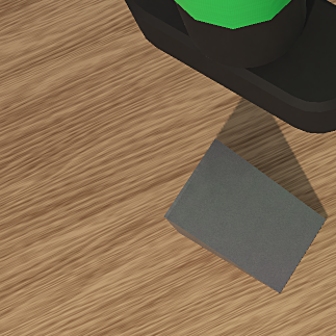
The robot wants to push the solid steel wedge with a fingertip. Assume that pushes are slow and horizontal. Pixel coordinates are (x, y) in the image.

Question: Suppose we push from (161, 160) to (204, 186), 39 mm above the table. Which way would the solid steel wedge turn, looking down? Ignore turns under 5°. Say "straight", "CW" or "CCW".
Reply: straight
